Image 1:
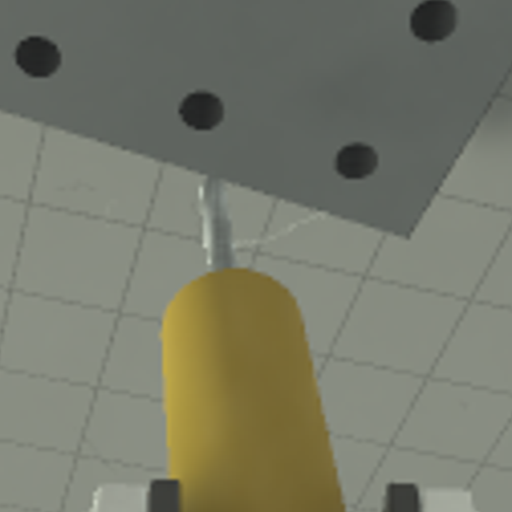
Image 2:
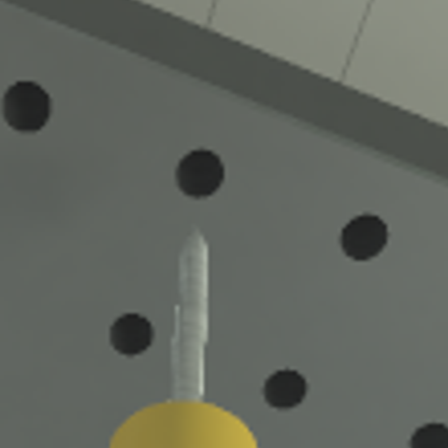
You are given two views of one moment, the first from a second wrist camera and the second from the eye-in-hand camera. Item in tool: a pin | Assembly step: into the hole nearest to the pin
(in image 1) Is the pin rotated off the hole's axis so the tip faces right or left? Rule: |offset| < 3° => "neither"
left
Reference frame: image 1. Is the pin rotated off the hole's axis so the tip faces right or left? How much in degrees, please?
left, 4°
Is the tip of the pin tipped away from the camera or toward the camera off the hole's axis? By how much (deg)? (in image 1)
away, 12°
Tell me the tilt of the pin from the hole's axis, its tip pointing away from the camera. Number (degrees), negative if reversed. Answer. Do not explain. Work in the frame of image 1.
12
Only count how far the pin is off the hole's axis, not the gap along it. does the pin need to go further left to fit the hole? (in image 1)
yes
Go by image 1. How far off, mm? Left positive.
-1.0 mm
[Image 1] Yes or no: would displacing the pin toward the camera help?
No
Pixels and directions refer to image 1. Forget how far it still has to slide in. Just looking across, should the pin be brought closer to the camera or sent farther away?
farther away
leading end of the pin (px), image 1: (210, 174)
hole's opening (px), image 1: (202, 111)
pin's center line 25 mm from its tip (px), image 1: (228, 302)
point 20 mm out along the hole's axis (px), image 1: (198, 235)
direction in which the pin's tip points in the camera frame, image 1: [-0.04, -0.60, 0.80]
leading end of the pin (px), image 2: (195, 228)
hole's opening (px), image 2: (199, 174)
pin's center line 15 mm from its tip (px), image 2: (189, 335)
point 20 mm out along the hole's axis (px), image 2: (212, 258)
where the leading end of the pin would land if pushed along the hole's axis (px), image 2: (189, 181)
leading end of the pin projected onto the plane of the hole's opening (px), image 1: (211, 105)
